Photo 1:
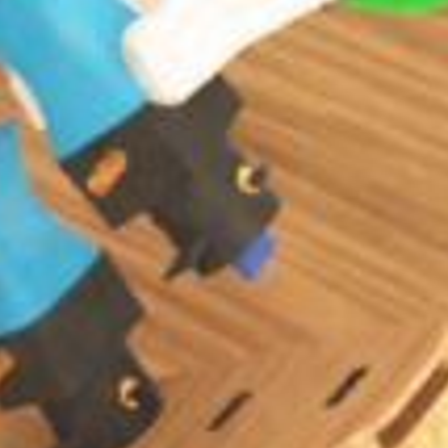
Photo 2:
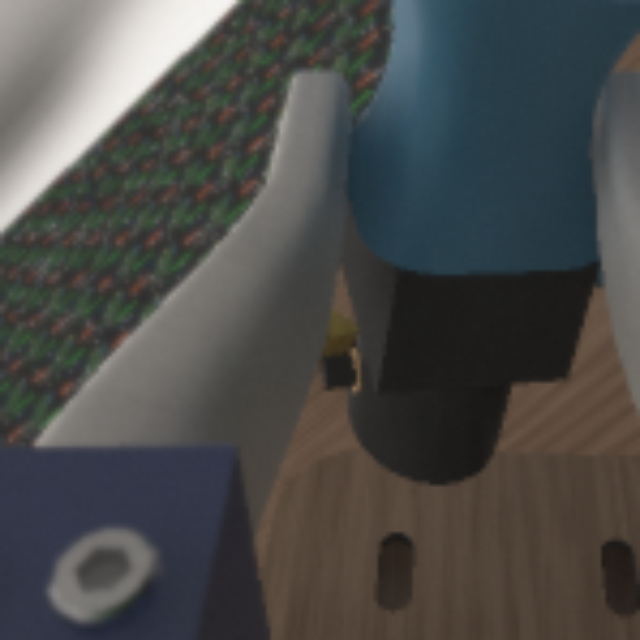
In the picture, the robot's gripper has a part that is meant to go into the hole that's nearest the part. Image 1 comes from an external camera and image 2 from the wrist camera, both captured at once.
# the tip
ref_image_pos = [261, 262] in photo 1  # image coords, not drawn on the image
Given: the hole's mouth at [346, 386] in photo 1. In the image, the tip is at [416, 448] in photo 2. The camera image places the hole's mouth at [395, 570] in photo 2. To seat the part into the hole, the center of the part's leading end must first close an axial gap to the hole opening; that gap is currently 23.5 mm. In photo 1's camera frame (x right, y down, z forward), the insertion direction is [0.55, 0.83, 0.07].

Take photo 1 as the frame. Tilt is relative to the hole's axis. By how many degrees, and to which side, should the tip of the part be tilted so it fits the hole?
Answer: 7° to the left
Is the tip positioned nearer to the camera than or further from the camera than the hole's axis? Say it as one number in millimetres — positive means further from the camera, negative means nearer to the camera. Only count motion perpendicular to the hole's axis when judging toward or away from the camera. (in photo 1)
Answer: 2.1
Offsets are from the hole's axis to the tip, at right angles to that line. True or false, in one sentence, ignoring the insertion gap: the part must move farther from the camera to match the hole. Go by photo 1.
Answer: False, it must not move farther from the camera.
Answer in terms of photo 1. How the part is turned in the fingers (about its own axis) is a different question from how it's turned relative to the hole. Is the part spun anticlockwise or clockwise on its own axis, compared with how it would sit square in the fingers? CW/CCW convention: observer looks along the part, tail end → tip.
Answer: Anticlockwise
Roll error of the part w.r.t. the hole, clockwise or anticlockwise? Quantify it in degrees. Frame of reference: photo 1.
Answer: Anticlockwise, 15°
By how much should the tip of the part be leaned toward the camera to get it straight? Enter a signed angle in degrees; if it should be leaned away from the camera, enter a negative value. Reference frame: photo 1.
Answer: -3°
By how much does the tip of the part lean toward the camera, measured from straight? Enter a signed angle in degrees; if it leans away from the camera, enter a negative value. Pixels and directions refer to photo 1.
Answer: 3°
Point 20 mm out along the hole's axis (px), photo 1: [278, 281]
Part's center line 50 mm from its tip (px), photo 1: [55, 21]
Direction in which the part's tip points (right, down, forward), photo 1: [0.65, 0.76, 0.03]
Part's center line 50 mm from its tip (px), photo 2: [498, 45]
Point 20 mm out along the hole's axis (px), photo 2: [398, 461]
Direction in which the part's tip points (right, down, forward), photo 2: [-0.18, 0.86, 0.47]
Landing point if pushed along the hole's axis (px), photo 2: [410, 578]
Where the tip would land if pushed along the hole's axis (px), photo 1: [341, 384]
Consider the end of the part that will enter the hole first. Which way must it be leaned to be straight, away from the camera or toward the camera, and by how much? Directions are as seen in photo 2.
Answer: Away from the camera, 4°
